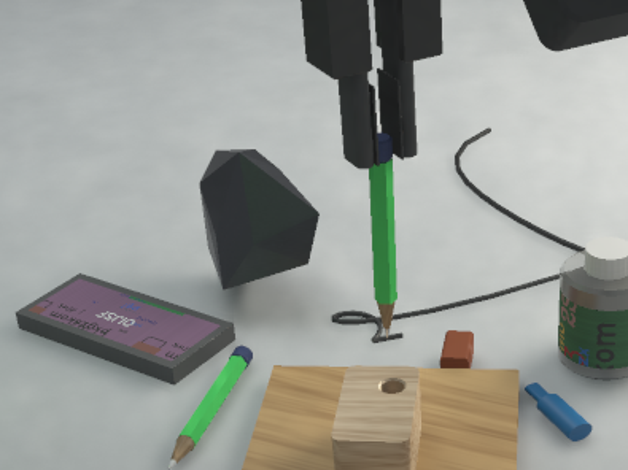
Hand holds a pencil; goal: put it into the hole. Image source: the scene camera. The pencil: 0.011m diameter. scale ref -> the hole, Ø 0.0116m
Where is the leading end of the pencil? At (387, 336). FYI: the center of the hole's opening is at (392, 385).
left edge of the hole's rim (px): (380, 386)
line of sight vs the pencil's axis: 57 degrees
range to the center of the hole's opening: 63.0 cm
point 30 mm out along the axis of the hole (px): (389, 332)
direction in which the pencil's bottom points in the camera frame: [0.03, 0.82, 0.57]
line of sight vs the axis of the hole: 56 degrees
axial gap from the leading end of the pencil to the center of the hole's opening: 10.8 mm
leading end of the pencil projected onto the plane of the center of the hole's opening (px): (388, 355)
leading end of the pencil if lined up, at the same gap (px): (391, 366)
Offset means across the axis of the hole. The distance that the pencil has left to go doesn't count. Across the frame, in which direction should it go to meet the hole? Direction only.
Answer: right
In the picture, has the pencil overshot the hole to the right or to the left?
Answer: It has overshot to the left.
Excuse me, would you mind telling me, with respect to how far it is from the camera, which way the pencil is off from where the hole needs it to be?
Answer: Too far from the camera
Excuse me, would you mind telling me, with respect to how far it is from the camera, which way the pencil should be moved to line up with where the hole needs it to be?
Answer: Nearer the camera
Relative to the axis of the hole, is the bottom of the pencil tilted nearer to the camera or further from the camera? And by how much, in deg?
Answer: 1 degree further
